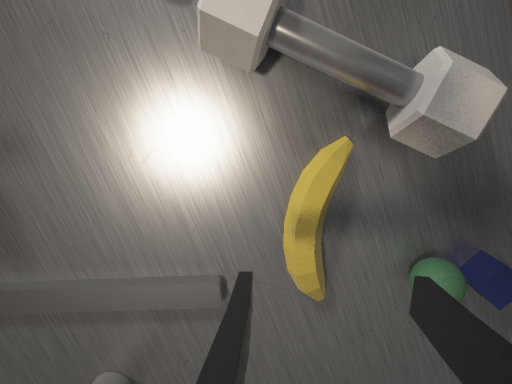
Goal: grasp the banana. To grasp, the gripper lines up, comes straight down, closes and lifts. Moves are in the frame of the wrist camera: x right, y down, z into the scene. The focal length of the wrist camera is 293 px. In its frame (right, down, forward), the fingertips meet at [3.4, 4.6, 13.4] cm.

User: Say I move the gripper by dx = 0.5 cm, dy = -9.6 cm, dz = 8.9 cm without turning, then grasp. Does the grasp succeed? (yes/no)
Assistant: no

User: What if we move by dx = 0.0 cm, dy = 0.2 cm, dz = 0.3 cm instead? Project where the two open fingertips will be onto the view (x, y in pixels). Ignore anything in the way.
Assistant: [252, 293] and [408, 298]

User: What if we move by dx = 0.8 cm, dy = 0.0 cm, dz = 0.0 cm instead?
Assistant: [271, 290] and [430, 295]

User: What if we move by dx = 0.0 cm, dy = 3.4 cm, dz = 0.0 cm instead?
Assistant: [252, 364] and [411, 370]

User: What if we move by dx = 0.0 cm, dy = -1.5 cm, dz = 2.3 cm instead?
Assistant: [253, 248] and [388, 252]
